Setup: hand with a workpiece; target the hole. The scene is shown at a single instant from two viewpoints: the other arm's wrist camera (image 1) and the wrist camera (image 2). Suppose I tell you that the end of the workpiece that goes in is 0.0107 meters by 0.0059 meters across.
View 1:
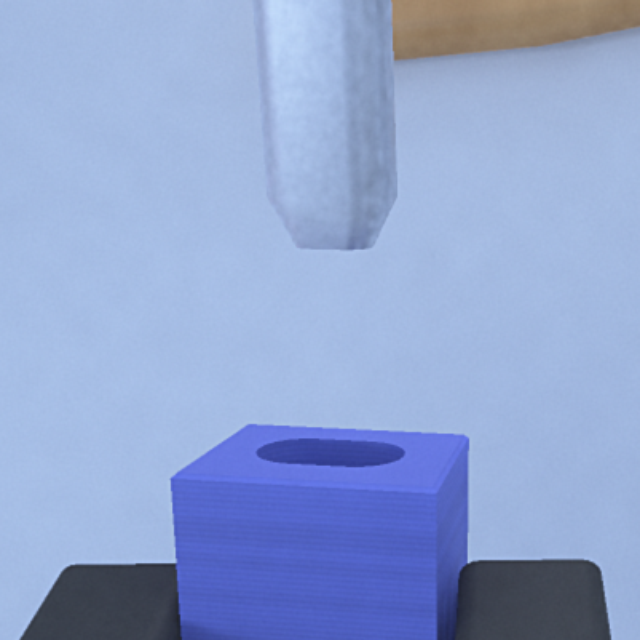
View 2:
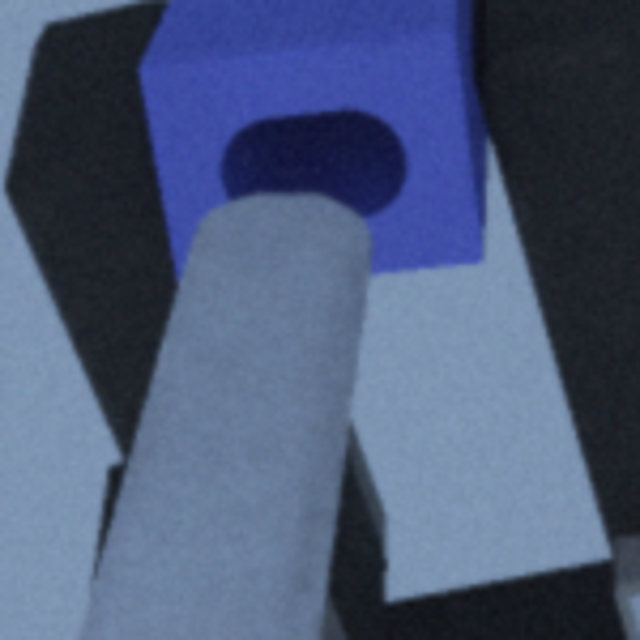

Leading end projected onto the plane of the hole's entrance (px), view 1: [339, 444]
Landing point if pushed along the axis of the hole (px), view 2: [309, 134]
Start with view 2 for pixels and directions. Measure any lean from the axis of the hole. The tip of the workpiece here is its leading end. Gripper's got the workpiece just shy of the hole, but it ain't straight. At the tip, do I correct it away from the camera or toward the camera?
Away
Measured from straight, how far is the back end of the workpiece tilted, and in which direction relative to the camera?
3°, away from the camera
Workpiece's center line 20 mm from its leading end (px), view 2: [257, 369]
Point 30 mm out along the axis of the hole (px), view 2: [274, 342]
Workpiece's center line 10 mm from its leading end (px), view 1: [327, 116]
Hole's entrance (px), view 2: [313, 169]
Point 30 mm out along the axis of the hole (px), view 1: [320, 67]
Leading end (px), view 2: [288, 220]
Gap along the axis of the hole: 16.6 mm
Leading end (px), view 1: [334, 246]
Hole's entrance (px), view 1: [330, 452]
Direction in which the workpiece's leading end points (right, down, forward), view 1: [0.01, 0.95, 0.31]
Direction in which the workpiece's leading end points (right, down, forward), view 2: [0.04, -0.51, 0.86]
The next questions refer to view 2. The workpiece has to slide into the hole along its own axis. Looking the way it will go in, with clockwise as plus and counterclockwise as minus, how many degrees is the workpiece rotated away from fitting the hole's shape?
+6°
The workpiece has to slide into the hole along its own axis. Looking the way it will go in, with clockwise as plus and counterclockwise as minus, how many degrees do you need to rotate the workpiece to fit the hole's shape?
-6°
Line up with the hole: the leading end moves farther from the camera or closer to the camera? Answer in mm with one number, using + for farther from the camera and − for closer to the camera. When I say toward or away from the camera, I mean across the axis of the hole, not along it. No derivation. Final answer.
2.2
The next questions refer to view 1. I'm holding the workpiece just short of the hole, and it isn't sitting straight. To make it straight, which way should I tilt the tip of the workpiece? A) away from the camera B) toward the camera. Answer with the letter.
B
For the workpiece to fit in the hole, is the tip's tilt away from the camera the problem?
Yes
